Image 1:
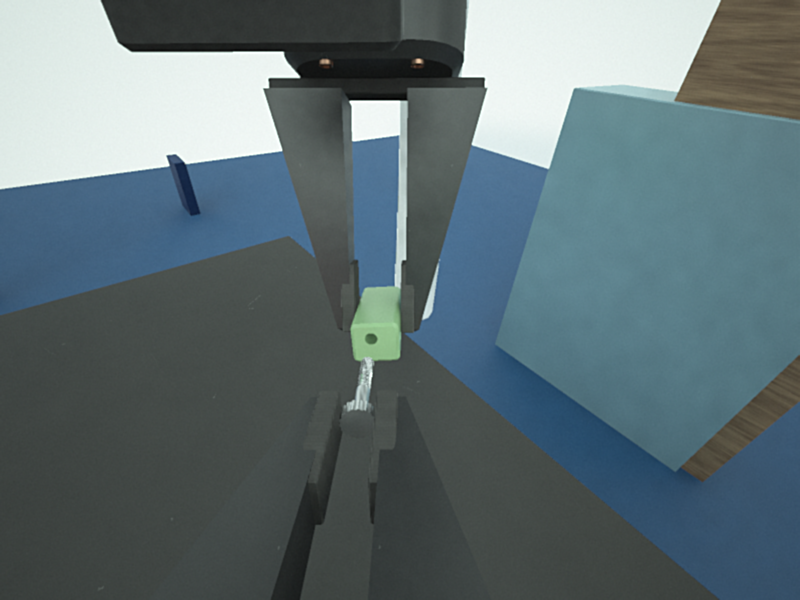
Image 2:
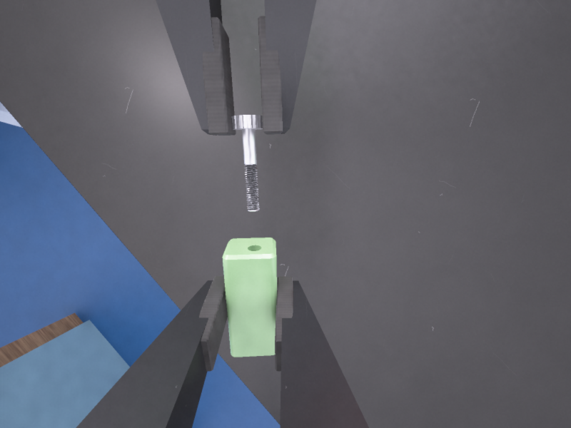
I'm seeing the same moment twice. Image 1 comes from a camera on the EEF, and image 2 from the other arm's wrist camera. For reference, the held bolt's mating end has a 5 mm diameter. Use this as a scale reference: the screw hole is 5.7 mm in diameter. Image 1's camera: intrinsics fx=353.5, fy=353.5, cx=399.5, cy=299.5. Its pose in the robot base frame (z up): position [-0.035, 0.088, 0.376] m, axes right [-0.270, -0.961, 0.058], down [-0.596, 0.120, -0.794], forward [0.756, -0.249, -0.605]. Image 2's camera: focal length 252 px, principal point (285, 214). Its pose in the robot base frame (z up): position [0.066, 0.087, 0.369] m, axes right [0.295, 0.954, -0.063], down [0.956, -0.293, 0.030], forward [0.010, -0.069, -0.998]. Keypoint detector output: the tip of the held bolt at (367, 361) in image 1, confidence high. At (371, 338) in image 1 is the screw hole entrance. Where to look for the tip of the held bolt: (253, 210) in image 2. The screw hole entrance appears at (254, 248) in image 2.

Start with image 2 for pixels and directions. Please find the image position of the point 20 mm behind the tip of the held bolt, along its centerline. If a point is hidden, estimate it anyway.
(250, 159)

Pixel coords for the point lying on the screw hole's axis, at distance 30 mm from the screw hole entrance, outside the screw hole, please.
(251, 175)

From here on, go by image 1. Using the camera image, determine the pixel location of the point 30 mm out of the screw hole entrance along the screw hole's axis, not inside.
(362, 377)

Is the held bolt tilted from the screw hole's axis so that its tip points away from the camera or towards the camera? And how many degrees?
1.4° towards

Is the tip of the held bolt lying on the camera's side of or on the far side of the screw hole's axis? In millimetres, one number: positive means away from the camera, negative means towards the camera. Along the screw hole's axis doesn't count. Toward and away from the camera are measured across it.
2.1

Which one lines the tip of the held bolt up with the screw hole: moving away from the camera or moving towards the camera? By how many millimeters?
2.1 mm towards

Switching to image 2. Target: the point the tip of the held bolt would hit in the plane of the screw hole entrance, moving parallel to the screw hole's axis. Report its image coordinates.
(254, 245)

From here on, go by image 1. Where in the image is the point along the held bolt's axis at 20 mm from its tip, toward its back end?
(362, 393)

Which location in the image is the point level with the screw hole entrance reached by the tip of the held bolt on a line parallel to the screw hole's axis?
(371, 343)

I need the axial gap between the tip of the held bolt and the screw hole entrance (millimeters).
15.7

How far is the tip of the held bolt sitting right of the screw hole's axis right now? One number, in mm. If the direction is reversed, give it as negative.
0.5

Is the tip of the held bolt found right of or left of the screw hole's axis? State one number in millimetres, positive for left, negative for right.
-0.5
